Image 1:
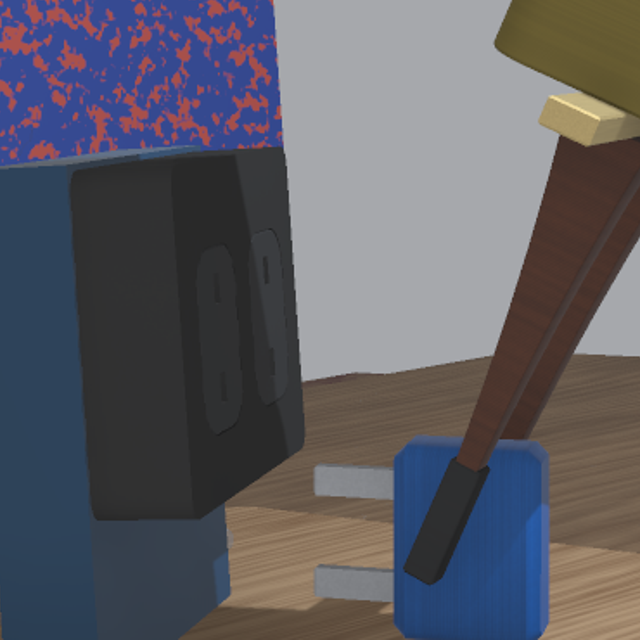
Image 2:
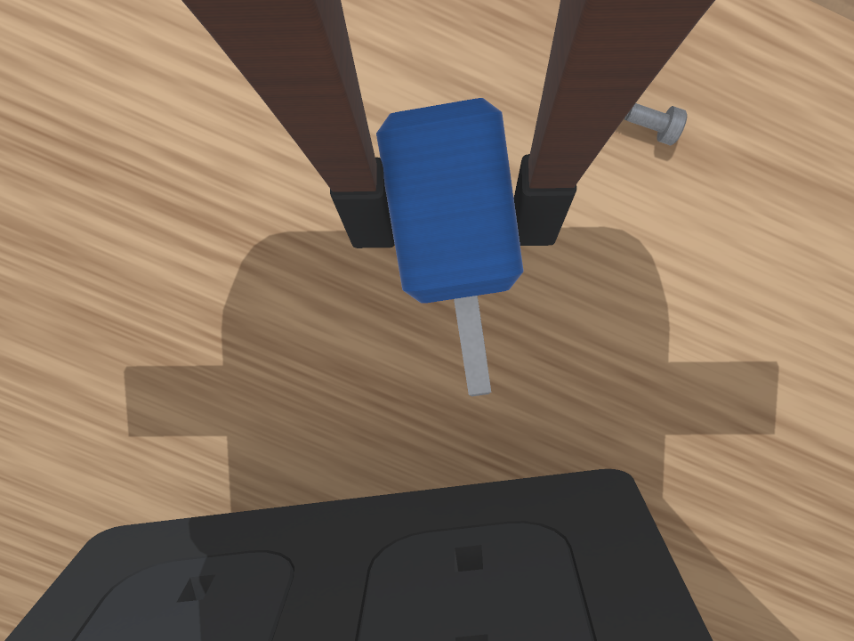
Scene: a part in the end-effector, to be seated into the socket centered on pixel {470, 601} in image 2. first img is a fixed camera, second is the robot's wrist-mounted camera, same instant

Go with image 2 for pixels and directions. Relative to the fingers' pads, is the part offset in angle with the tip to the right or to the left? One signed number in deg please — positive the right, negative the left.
8

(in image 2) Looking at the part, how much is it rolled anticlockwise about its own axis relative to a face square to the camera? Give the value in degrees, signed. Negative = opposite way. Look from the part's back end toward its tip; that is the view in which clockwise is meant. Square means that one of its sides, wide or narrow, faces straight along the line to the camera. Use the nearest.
-1

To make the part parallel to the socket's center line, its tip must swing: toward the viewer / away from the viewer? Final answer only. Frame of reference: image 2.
Away

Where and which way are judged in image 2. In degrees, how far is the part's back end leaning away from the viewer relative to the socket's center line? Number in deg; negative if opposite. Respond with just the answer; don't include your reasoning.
4

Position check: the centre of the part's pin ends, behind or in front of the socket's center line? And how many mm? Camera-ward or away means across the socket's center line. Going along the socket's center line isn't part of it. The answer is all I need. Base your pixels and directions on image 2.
Behind, 41.4 mm

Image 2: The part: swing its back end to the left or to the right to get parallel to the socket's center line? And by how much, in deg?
Right, 1°

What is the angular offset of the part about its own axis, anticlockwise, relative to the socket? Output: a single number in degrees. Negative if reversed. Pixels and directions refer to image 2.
0
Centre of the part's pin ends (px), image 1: [315, 529]
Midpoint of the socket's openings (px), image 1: [220, 338]
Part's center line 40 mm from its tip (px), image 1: [500, 541]
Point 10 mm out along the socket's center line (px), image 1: [263, 336]
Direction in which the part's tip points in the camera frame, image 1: [-0.95, 0.00, 0.30]
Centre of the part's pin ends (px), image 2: [478, 374]
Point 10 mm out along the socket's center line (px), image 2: [460, 541]
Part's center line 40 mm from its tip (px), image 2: [446, 165]
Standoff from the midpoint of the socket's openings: 19.9 mm
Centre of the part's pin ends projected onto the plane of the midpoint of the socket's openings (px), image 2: [491, 467]
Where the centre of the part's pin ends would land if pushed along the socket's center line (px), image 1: [227, 530]
